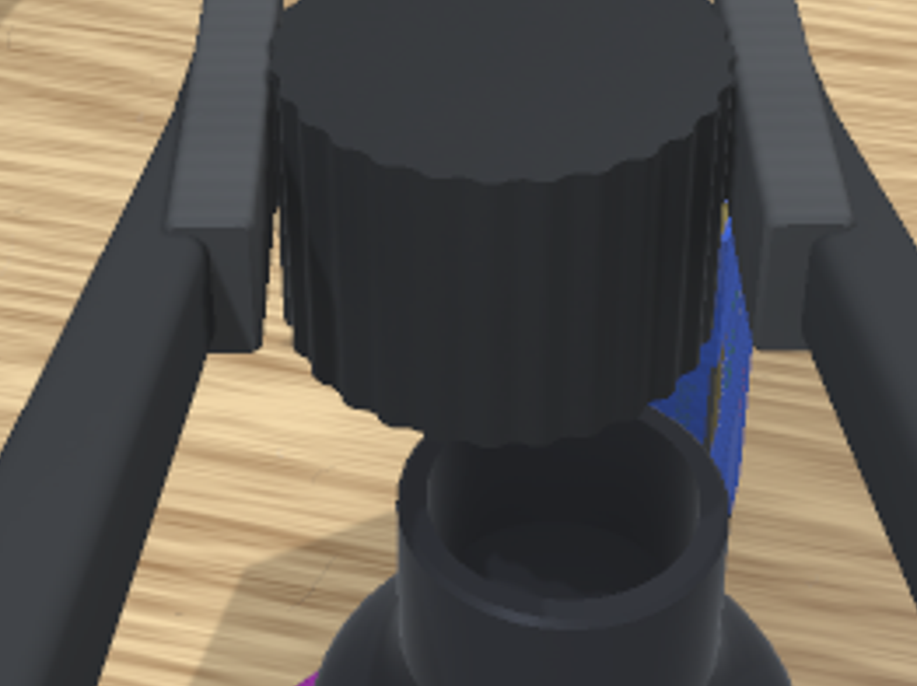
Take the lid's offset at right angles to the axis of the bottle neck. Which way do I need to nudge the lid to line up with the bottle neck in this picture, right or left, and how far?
Right, 6.3 mm
